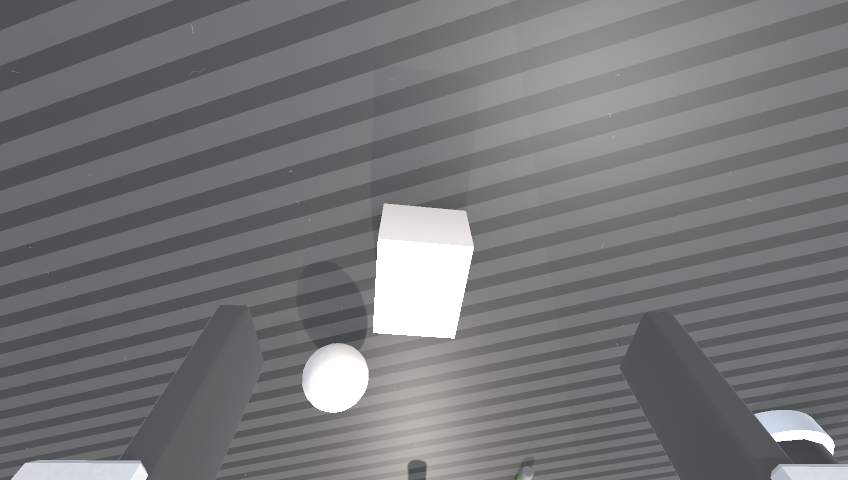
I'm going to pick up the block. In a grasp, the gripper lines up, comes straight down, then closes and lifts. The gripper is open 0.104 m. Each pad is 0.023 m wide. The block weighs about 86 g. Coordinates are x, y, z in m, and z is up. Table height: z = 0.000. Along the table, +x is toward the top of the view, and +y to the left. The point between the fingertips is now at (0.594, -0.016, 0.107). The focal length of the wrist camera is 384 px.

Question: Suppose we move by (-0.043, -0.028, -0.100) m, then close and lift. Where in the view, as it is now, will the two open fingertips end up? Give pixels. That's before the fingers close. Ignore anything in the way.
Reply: (390, 256) and (573, 259)

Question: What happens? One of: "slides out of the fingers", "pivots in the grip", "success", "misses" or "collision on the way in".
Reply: collision on the way in
